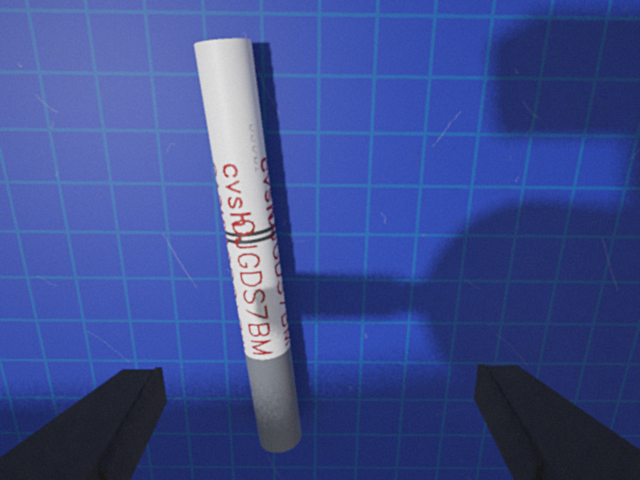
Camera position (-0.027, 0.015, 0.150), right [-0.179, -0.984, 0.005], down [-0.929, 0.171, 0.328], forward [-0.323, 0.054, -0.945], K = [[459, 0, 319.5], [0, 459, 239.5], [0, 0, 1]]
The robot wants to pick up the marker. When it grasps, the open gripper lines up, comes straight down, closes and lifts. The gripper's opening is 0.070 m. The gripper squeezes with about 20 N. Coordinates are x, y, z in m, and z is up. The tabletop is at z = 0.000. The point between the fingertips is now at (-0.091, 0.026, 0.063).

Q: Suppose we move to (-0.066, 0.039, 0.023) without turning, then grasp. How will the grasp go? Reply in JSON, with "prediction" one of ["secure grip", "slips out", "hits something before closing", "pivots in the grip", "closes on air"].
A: {"prediction": "closes on air"}
